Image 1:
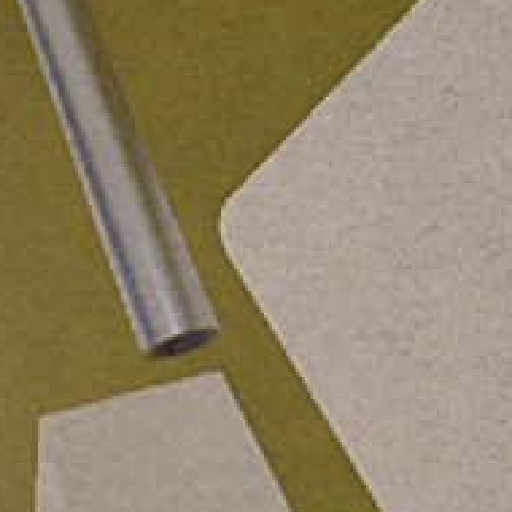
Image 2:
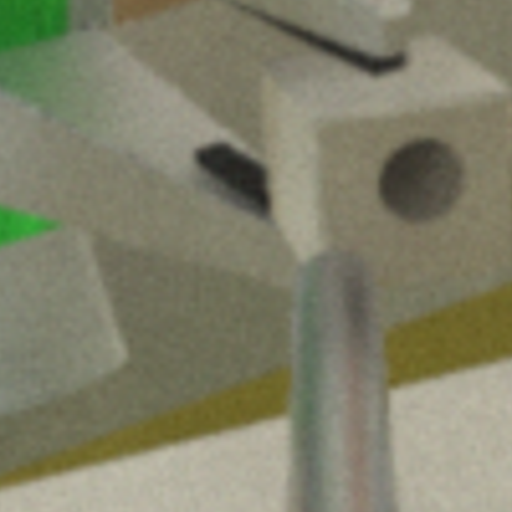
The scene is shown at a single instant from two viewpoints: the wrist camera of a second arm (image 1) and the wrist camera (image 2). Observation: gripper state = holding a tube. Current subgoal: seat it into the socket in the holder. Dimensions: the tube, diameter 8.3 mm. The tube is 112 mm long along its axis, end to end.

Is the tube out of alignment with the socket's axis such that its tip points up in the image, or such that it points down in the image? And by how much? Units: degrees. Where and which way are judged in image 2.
Up, 2°

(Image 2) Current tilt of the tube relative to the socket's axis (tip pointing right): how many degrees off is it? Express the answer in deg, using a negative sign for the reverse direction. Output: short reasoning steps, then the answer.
Tip at [336, 287]
30 mm back along its center line: [340, 427]
If it were straight, that would be at [423, 416]
The difference has a component of 80.2 px left
At about 11.87 px/mm, that's 80.2 / 11.87 = 6.8 mm
Its rear end leans asin(6.8 / 30) = 13° that way, so its tip points right
=> 13

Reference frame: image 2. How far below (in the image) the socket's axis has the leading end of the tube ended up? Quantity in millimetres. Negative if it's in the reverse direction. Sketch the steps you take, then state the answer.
Tip at [336, 287], socket at [422, 181]
Gap along the axis ≈ 3.6 mm
Pushed straight in, it lands at [327, 275]
Its miss has a component of 91.9 px down in the image
Scale that way ≈ 9.39 px/mm
Offset = 91.9 / 9.39 = 9.8 mm
=> 9.8

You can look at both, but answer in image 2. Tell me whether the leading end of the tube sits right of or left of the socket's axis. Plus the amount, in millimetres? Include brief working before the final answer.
Tip at [336, 287], socket at [422, 181]
Gap along the axis ≈ 3.6 mm
Pushed straight in, it lands at [327, 275]
Its miss has a component of 88.8 px left
Scale that way ≈ 9.73 px/mm
Offset = 88.8 / 9.73 = 9.1 mm
=> Left, 9.1 mm
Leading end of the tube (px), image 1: [181, 344]
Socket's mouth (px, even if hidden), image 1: [107, 445]
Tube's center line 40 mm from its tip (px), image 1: [69, 47]
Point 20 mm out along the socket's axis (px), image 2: [487, 247]
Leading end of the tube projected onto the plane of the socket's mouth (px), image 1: [195, 374]
